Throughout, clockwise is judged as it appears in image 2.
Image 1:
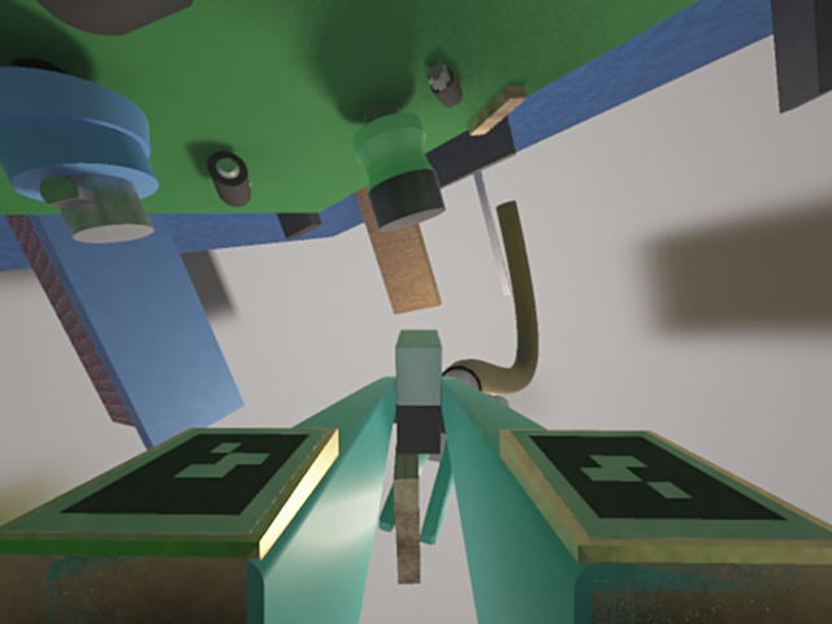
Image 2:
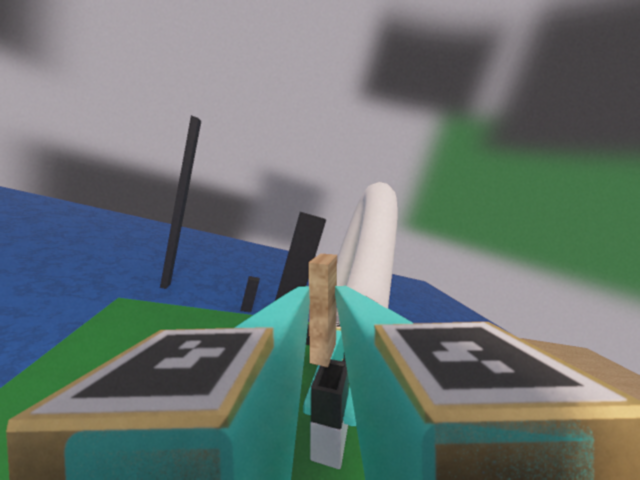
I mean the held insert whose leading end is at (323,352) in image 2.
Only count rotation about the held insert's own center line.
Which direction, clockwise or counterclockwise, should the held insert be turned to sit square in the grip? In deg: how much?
Counterclockwise, 17 degrees
